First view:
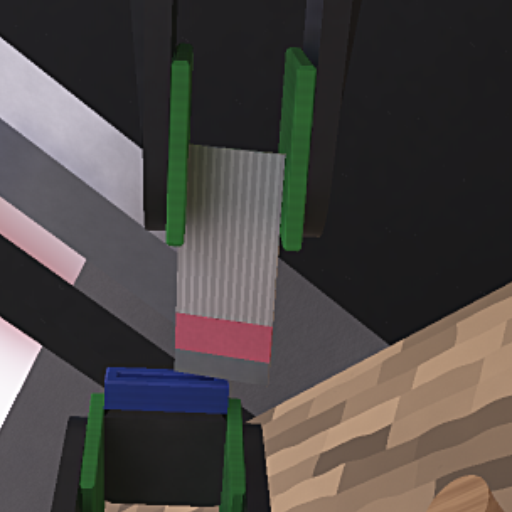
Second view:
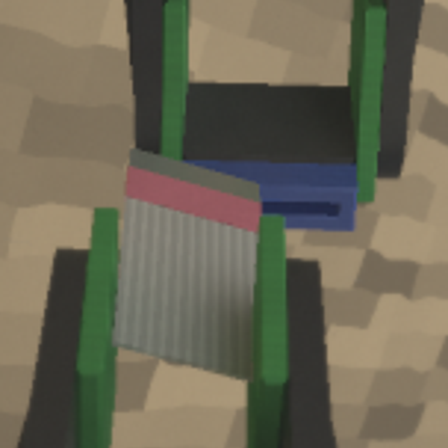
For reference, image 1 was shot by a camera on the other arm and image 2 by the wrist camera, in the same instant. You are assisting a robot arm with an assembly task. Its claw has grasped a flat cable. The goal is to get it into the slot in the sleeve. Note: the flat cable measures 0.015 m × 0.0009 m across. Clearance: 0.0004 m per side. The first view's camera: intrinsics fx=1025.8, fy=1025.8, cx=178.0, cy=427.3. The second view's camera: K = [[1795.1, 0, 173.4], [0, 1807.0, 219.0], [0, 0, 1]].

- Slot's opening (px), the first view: (167, 375)
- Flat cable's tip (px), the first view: (221, 377)
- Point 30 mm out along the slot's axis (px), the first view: (174, 194)
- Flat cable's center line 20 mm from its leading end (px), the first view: (227, 256)
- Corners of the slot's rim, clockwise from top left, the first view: (119, 371), (215, 375), (215, 380), (118, 376)
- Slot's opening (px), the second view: (267, 209)
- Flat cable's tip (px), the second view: (194, 169)
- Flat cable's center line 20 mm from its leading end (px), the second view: (191, 270)
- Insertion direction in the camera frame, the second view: [0.04, -0.58, 0.81]
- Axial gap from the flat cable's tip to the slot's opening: 3.6 mm
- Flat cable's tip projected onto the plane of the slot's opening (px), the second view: (195, 151)
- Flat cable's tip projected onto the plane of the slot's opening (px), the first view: (219, 397)
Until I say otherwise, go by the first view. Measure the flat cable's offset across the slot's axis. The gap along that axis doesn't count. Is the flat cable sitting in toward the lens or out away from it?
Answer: in
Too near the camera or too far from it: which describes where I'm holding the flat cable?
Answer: Too near the camera.
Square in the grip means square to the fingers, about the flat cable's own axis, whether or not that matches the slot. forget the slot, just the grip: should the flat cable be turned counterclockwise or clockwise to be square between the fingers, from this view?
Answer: counterclockwise
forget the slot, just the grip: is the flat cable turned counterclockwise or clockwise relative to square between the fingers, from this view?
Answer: clockwise
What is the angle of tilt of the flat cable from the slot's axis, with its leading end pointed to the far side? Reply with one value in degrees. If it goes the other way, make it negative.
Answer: 3
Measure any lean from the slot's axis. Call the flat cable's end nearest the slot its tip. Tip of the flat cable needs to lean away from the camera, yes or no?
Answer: No
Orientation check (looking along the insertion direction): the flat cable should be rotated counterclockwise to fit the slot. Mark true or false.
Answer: True
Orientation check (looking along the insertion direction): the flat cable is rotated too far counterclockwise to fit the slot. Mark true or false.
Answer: False
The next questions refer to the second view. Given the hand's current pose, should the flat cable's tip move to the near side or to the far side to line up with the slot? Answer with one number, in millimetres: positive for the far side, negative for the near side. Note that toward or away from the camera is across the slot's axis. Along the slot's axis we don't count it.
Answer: 7.6
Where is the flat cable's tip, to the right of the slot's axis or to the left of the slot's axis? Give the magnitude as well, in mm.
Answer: Left, 8.4 mm
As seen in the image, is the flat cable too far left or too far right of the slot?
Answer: Too far left
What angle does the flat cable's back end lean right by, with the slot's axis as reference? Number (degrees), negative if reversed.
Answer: 1
